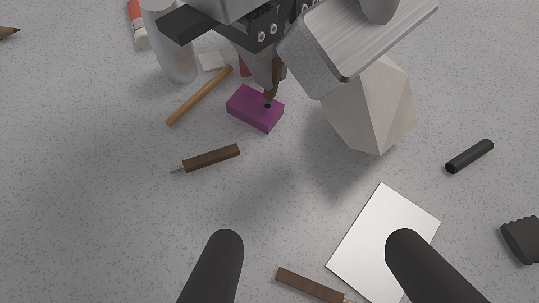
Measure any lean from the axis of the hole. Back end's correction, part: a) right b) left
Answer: b

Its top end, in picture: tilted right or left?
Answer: right

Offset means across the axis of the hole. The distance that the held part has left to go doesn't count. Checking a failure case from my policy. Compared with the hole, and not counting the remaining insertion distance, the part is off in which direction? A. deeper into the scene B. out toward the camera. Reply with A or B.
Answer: A

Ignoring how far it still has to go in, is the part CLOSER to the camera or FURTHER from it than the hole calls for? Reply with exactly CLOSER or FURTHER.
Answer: FURTHER

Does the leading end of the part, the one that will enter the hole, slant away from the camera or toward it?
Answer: away

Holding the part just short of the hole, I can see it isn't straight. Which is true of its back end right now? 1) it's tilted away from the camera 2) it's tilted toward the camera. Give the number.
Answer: 2

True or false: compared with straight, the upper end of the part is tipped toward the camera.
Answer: True
